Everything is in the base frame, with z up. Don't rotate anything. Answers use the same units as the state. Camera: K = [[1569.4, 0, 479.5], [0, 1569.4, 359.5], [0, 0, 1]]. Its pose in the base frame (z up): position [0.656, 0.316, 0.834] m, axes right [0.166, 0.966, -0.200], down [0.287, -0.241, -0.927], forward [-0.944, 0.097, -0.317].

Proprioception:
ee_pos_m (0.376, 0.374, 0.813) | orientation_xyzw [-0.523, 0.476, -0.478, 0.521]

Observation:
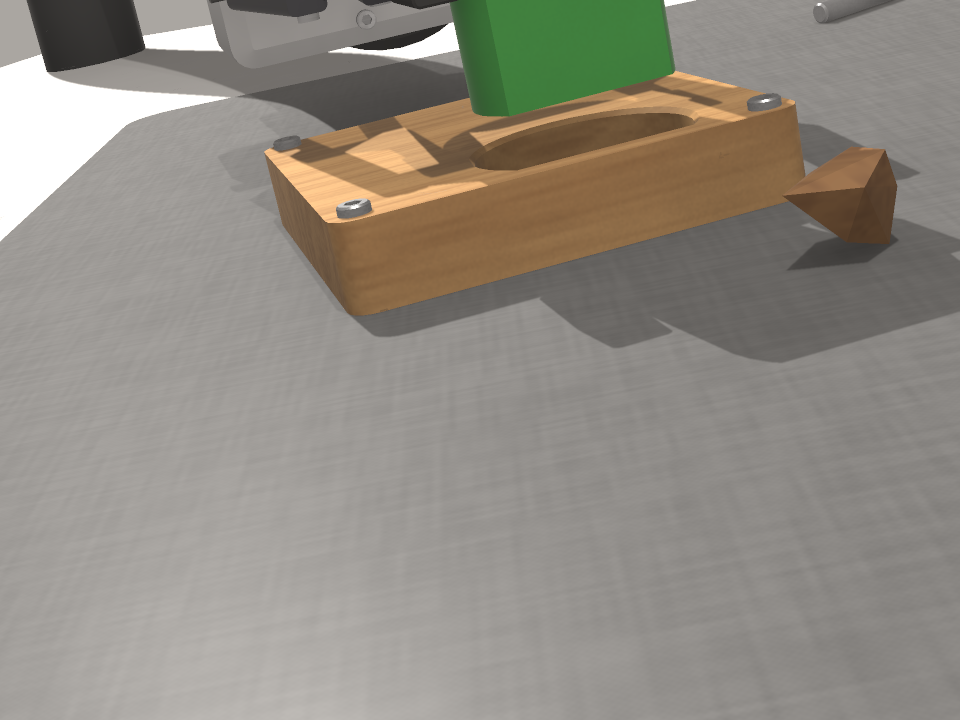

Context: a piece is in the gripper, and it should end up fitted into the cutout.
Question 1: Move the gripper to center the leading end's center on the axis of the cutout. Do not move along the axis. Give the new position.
(0.376, 0.374, 0.813)
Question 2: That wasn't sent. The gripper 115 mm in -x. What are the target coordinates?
(0.261, 0.374, 0.813)
